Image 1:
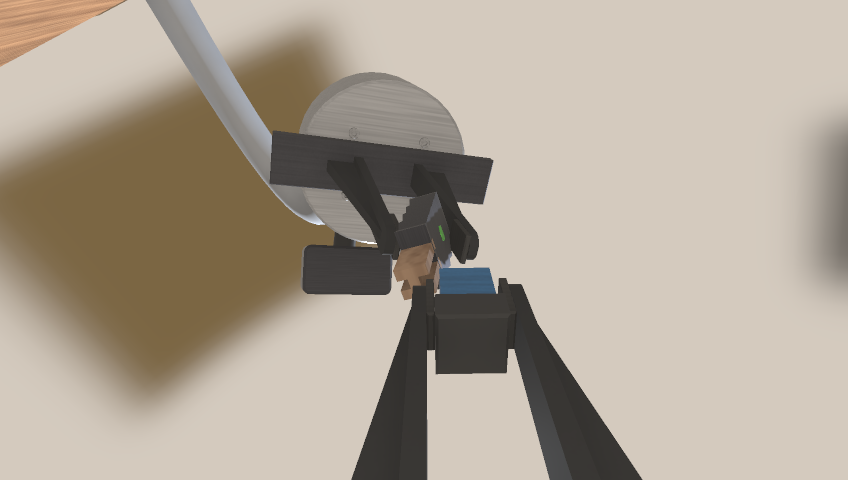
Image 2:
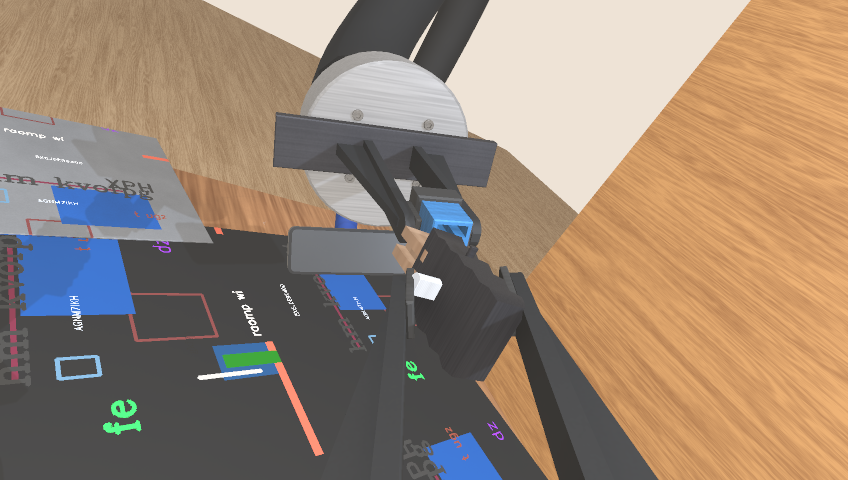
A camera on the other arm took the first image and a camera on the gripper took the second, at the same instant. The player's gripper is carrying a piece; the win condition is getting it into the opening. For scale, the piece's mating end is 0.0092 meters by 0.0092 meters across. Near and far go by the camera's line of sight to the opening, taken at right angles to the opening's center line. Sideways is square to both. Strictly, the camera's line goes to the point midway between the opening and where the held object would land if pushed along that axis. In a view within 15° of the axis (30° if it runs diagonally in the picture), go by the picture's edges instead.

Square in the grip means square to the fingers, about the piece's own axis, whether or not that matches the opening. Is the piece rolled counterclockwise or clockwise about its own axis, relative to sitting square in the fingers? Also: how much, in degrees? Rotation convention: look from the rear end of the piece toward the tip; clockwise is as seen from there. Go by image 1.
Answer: Clockwise, 29.4 deg
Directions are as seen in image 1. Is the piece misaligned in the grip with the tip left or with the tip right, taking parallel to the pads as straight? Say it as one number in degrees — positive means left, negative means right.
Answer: 20.7
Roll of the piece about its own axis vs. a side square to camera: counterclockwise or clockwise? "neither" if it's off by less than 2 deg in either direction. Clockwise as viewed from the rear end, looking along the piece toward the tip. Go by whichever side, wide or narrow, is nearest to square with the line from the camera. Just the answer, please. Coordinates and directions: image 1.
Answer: Clockwise
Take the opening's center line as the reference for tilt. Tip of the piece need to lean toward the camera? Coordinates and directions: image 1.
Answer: No
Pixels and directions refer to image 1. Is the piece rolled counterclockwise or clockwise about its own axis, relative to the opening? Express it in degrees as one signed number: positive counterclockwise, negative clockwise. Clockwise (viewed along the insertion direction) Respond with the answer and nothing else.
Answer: -17.4
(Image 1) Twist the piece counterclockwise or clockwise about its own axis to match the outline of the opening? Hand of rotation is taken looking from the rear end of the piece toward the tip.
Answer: Counterclockwise
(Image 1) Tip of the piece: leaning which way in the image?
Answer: Left
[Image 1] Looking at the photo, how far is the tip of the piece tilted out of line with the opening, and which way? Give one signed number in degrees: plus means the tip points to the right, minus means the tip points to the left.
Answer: -6.8°
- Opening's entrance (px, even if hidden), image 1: (463,288)
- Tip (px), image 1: (414,282)
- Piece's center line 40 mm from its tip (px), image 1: (430,226)
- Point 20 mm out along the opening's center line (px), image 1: (458,254)
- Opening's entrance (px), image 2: (449,240)
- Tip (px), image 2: (411,243)
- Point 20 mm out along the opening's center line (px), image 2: (472,274)
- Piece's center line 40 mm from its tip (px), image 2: (475,324)
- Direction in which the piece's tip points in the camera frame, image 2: [-0.37, -0.44, 0.82]
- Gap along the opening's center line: 3.1 mm
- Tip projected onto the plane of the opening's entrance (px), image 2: (409,238)
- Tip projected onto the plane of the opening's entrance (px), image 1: (414,288)
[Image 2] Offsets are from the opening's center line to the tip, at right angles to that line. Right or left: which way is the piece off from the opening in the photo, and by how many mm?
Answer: Left, 10.2 mm
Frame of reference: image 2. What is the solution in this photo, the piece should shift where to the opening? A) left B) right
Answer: B
